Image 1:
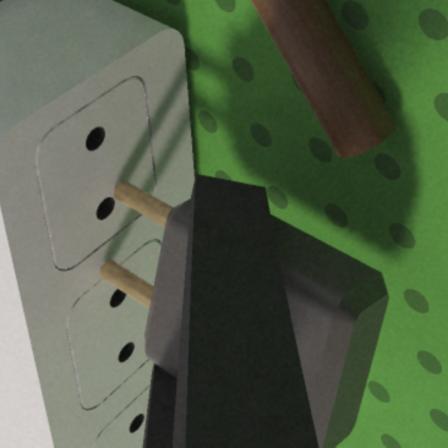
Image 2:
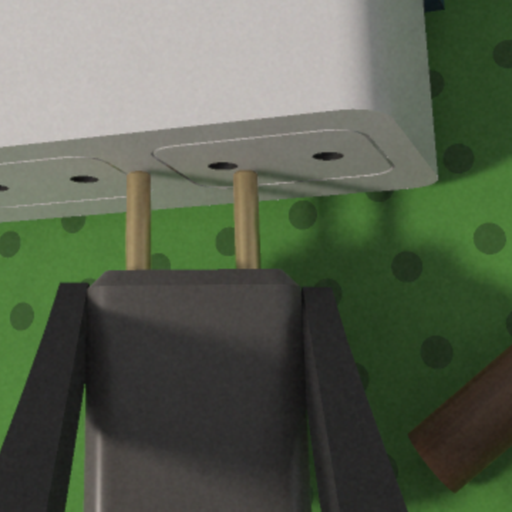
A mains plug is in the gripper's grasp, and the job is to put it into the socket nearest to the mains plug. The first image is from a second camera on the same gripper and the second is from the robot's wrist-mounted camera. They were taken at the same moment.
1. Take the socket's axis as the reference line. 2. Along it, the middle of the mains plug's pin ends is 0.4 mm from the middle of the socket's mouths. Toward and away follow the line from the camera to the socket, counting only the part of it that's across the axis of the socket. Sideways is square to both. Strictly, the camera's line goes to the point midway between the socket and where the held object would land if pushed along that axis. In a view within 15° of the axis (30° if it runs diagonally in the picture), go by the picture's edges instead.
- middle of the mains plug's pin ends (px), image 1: [112, 228]
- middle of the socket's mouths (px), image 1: [100, 174]
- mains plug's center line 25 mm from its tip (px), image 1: [202, 283]
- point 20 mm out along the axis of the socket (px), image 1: [171, 219]
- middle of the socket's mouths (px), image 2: [274, 161]
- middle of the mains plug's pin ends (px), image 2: [191, 172]
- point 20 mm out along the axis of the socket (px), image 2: [277, 278]
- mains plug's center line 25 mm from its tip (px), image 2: [194, 317]
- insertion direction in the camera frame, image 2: [0.01, -0.92, 0.40]
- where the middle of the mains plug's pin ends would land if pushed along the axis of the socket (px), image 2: [191, 170]
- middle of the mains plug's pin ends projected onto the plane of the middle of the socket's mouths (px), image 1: [110, 227]
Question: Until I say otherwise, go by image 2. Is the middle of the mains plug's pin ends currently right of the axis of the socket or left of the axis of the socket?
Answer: left
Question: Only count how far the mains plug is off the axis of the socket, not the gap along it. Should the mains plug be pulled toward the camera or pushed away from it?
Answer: pulled
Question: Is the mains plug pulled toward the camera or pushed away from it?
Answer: pushed
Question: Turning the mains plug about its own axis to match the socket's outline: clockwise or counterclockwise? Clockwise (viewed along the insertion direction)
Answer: counterclockwise
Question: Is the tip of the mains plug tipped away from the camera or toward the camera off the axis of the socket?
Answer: toward
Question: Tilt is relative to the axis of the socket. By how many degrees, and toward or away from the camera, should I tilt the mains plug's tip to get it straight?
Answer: 2 degrees, away from the camera.
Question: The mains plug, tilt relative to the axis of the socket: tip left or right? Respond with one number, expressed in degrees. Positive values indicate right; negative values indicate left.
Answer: -1
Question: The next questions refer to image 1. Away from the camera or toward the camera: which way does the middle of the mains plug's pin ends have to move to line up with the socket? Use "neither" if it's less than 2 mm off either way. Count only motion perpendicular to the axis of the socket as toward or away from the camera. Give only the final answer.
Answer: toward
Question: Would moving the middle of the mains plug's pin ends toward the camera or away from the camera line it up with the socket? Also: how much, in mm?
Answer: toward, 13.4 mm
